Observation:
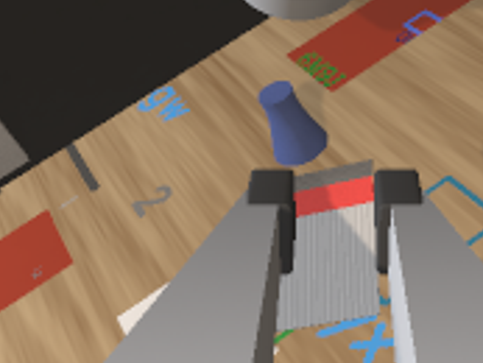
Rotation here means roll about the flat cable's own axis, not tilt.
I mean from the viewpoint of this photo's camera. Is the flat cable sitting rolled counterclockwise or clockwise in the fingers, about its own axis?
counterclockwise
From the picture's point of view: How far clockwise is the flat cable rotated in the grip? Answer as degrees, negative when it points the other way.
-19
